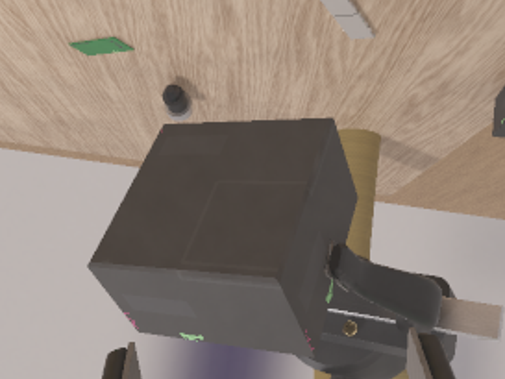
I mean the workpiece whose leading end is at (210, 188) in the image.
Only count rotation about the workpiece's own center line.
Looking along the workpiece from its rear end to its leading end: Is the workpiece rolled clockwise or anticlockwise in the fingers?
Clockwise

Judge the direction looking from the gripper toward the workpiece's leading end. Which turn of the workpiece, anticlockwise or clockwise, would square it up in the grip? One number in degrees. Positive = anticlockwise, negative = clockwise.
2.4
